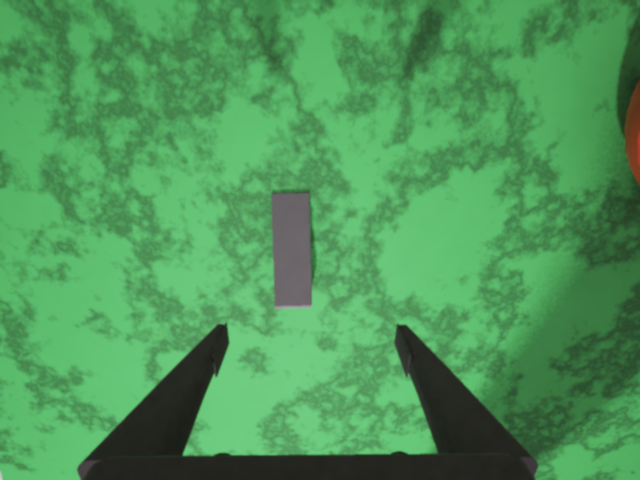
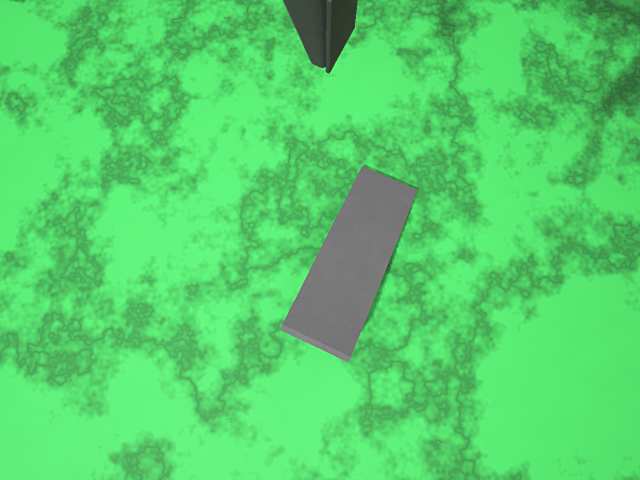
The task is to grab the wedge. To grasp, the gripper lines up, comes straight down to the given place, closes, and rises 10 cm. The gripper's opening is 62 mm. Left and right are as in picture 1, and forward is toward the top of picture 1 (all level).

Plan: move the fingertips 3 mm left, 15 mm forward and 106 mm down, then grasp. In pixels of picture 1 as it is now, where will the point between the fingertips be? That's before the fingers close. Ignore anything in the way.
(308, 211)

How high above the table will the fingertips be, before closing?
8 mm

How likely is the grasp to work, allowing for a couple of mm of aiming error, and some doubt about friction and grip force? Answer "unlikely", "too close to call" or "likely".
unlikely

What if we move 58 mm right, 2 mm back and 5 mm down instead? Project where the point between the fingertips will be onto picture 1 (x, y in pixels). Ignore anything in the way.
(460, 327)

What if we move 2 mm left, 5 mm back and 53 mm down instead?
(309, 276)

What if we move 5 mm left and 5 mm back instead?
(300, 344)

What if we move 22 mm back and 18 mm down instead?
(313, 345)
